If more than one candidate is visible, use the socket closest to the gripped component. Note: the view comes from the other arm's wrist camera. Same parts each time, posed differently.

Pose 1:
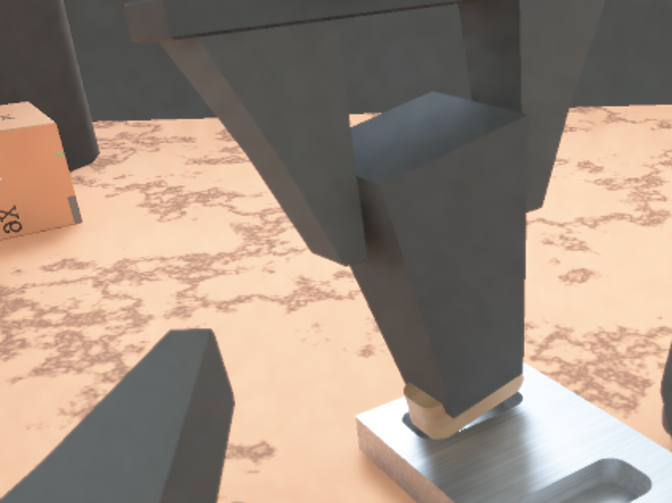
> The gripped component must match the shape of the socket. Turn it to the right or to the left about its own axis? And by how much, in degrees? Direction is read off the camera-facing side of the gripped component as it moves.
2 degrees left
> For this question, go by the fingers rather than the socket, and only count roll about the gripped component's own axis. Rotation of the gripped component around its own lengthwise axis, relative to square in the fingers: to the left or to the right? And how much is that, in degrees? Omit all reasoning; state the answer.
2 degrees right
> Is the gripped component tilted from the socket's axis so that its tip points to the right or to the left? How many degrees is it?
9 degrees right
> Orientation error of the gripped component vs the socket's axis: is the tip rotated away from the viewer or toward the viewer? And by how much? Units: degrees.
6 degrees away
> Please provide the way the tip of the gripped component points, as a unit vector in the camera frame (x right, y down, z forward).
[0.18, 0.78, 0.60]

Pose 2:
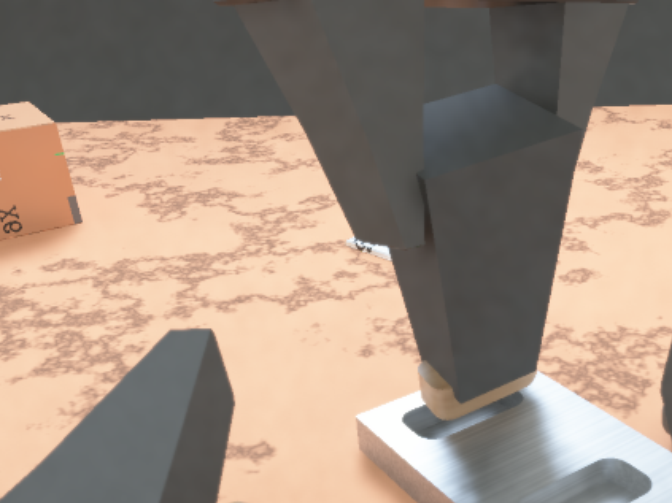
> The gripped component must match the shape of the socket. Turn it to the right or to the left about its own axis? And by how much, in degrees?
6 degrees right
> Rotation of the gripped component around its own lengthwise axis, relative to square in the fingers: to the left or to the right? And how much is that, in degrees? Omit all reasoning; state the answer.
16 degrees left
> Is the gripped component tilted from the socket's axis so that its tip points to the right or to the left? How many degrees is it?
2 degrees right
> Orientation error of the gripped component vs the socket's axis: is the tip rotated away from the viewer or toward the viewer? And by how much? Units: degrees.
9 degrees away
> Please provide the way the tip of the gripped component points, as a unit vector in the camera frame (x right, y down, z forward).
[0.06, 0.76, 0.64]

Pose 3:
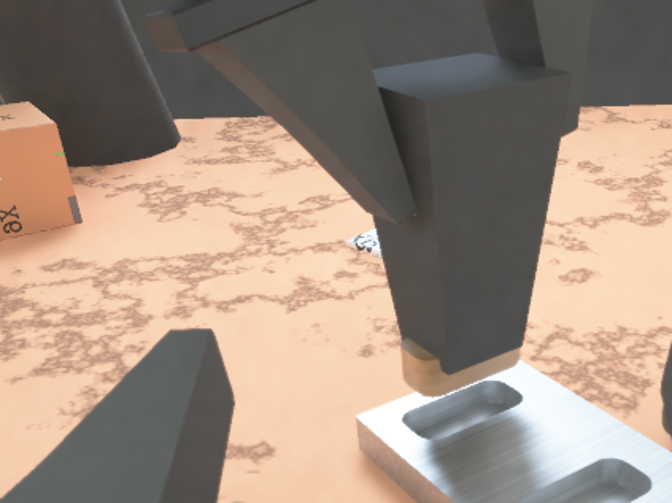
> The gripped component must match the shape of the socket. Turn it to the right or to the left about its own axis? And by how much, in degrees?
0 degrees
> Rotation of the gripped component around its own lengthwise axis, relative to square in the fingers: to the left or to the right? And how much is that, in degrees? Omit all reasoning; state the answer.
3 degrees right
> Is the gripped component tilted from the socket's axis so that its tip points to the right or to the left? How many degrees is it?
0 degrees
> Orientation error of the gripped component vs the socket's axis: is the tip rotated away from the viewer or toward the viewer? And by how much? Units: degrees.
0 degrees
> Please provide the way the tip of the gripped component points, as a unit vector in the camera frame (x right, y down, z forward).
[0.03, 0.85, 0.52]

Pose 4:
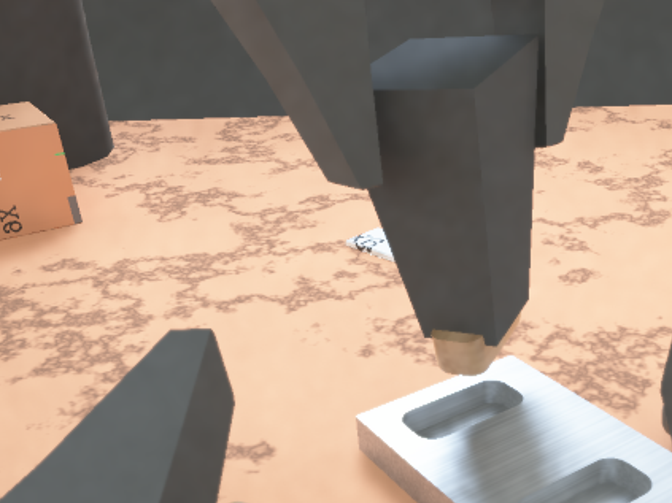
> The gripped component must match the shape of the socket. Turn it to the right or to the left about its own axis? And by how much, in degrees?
29 degrees left
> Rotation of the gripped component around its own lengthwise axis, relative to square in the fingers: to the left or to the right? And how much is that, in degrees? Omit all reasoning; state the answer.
29 degrees right
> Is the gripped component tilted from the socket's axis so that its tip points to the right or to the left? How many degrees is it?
7 degrees right
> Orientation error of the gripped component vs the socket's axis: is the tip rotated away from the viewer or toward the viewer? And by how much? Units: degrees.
5 degrees away
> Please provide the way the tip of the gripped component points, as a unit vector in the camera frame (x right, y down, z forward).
[0.14, 0.80, 0.58]

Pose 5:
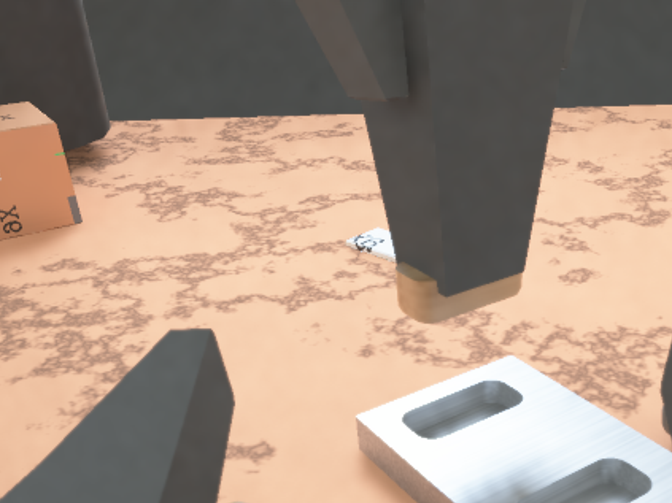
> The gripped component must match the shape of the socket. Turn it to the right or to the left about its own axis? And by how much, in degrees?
0 degrees
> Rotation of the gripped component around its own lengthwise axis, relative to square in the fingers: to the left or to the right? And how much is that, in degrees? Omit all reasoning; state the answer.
0 degrees
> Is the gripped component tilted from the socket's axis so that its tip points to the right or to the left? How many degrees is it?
0 degrees
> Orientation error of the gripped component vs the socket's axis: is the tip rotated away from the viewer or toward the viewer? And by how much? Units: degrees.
0 degrees
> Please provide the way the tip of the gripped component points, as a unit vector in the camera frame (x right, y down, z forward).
[0.02, 0.86, 0.52]

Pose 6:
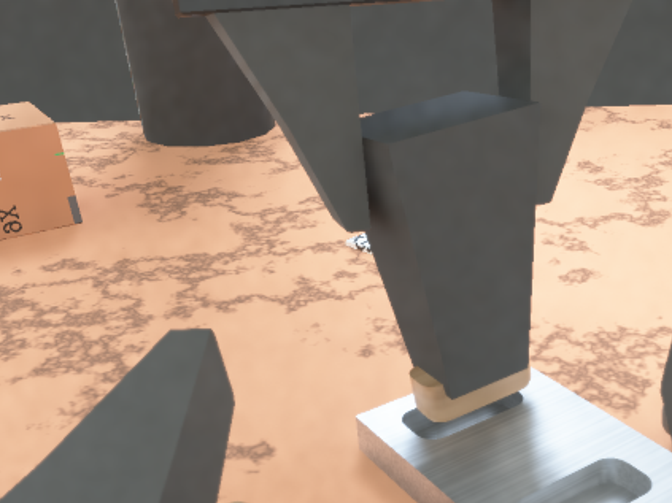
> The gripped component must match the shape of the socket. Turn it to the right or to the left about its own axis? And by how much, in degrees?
6 degrees right
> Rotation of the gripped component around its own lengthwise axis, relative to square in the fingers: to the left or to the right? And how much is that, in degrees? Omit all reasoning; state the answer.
10 degrees right
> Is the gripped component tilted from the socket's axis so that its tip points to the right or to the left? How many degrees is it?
7 degrees right
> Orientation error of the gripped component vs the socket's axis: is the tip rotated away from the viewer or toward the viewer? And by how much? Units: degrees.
2 degrees toward
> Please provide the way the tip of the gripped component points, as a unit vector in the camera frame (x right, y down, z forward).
[0.14, 0.87, 0.48]

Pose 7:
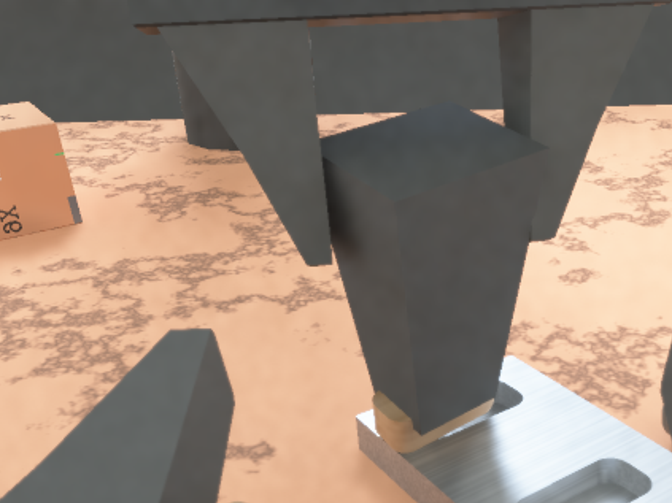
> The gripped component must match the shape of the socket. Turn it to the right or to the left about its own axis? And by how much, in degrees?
1 degree left
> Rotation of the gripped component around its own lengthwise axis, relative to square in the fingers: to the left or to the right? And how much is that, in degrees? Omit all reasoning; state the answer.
23 degrees right
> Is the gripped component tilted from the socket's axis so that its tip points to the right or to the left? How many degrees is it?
0 degrees
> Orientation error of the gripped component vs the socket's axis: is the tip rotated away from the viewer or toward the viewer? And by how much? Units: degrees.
8 degrees away
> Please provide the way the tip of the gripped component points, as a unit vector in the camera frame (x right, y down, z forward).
[0.01, 0.78, 0.63]

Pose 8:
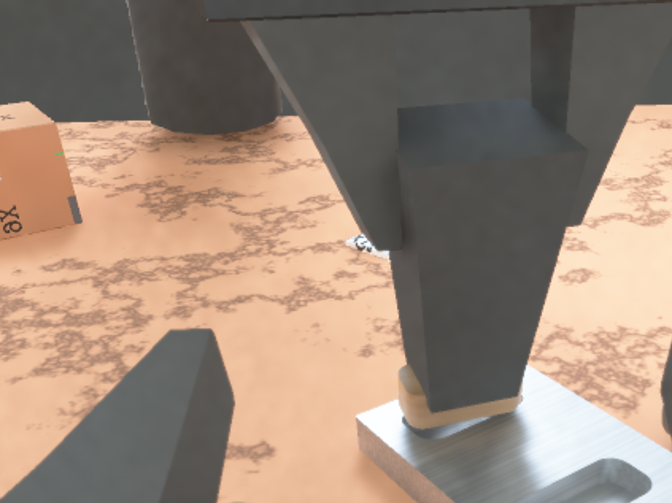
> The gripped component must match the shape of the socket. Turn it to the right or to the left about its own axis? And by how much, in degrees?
16 degrees right
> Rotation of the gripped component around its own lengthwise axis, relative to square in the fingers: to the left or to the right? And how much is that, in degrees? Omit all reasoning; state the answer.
0 degrees
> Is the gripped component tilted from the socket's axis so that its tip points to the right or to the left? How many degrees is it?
3 degrees left
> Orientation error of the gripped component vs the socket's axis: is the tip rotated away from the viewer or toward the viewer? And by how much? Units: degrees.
6 degrees away
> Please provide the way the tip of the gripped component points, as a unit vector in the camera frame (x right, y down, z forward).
[-0.04, 0.80, 0.60]
